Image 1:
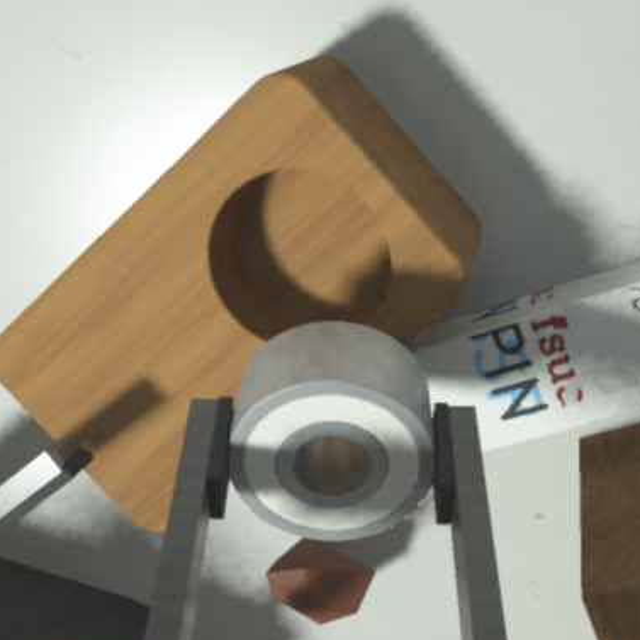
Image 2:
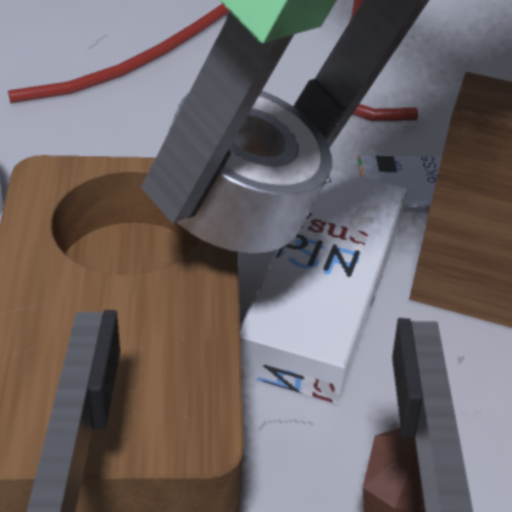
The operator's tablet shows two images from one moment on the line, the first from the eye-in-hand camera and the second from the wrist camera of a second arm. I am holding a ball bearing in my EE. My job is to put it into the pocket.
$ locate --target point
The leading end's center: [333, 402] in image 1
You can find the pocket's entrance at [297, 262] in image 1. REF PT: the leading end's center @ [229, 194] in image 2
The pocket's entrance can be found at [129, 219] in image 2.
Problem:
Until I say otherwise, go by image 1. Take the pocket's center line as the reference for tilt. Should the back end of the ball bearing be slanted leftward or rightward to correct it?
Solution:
It should be slanted leftward.
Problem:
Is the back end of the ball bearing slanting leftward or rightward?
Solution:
It slants rightward.
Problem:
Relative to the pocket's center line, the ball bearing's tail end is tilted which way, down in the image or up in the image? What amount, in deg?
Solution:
Down, 13 degrees
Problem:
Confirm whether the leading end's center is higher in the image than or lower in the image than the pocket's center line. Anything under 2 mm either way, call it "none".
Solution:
Lower
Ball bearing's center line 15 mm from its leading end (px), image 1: [332, 456]
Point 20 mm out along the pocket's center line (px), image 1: [268, 294]
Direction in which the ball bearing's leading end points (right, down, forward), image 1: [0.00, -0.53, 0.85]
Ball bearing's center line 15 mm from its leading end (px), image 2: [252, 144]
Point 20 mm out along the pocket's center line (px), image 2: [126, 152]
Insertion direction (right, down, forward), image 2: [-0.07, 0.74, 0.67]
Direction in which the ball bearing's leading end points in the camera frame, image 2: [-0.36, 0.69, 0.62]
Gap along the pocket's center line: 14.6 mm
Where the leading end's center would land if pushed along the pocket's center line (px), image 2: [226, 242]
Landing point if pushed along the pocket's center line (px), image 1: [350, 371]
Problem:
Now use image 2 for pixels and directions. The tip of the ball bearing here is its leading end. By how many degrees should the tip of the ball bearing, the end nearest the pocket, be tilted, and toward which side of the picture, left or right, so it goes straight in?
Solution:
17° to the right
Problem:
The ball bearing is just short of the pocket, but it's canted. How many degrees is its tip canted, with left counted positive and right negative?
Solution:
+17°
